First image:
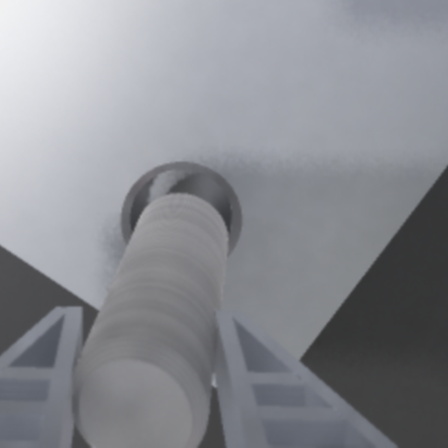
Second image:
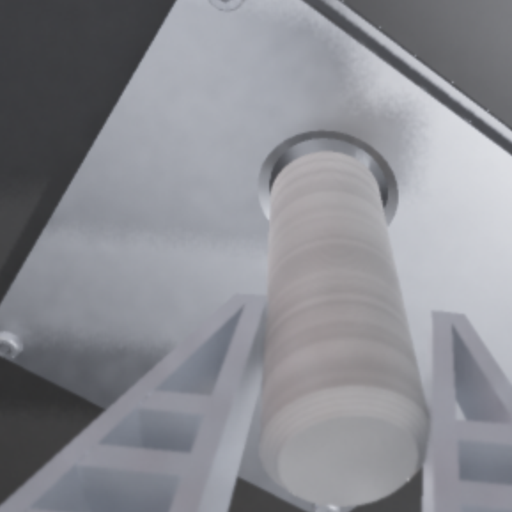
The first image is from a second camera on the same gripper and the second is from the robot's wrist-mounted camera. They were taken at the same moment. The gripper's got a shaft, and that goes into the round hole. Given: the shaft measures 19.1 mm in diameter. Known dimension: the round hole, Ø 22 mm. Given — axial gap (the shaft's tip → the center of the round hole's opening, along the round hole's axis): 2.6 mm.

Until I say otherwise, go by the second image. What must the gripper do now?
Swing the shaft's rear end 9.8° left and 2.7° to the far side, pivoting on its tip. Move the shaft 2 mm to the far side. Then slide it straight in.
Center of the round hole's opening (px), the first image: [181, 220]
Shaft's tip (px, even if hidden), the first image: [182, 233]
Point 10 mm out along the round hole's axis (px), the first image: [184, 241]
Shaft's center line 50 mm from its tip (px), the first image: [142, 385]
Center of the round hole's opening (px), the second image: [327, 194]
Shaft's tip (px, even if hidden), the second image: [324, 193]
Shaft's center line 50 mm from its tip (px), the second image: [344, 419]
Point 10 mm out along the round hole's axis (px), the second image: [320, 225]
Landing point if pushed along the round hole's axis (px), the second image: [326, 186]
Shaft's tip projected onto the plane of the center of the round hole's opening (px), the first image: [182, 228]
